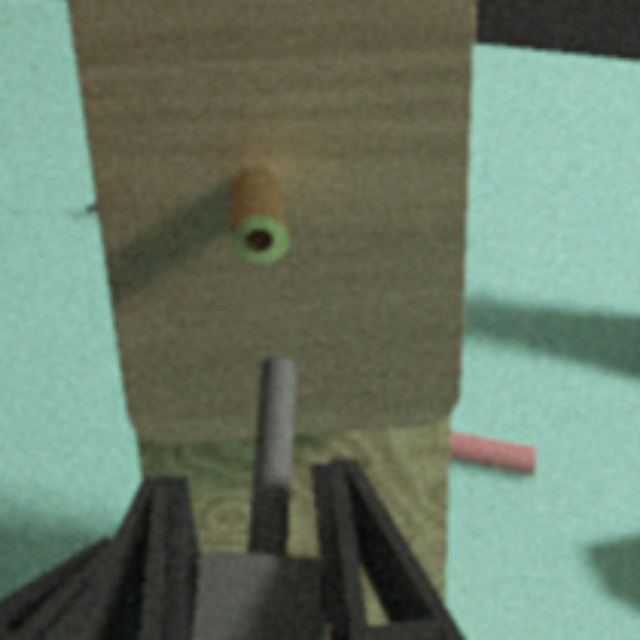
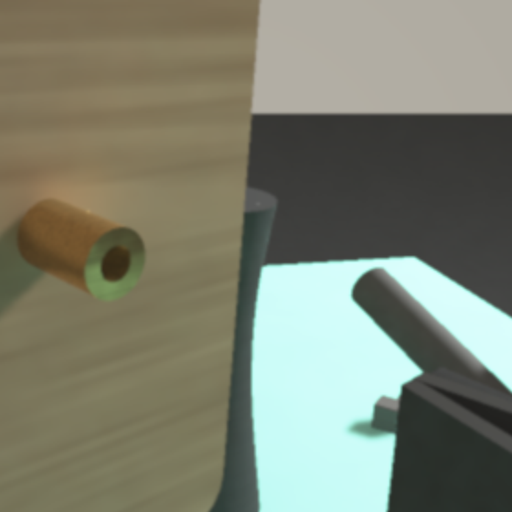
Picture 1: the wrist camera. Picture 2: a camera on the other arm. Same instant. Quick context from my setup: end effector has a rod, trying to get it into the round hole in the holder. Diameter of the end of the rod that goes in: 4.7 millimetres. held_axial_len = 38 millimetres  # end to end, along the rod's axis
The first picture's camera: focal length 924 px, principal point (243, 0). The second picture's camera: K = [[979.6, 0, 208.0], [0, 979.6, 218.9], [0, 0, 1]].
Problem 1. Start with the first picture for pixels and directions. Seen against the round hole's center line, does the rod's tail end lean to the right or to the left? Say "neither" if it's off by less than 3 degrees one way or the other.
left
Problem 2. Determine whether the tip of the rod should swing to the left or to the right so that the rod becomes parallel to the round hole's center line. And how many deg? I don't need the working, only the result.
8 degrees left
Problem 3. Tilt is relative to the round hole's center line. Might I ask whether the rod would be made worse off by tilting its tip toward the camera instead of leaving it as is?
Yes
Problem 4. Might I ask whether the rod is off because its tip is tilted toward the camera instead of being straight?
Yes
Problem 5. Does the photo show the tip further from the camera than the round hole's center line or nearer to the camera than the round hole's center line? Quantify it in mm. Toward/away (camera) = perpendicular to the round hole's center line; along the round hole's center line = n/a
9.4 mm nearer
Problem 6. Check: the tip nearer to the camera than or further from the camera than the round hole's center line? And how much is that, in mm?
9.4 mm nearer
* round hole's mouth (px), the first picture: (259, 240)
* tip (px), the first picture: (278, 363)
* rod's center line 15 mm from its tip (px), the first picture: (271, 483)
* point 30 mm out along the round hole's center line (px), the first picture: (268, 367)
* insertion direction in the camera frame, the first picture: [-0.03, -0.38, 0.93]
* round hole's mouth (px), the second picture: (115, 264)
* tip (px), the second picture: (367, 283)
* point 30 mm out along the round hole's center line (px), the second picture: (283, 339)
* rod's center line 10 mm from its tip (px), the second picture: (431, 347)
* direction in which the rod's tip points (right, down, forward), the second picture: [-0.53, -0.58, 0.62]
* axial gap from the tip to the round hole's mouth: 39.3 mm
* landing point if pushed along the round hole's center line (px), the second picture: (126, 194)
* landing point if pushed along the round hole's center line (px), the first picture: (264, 194)
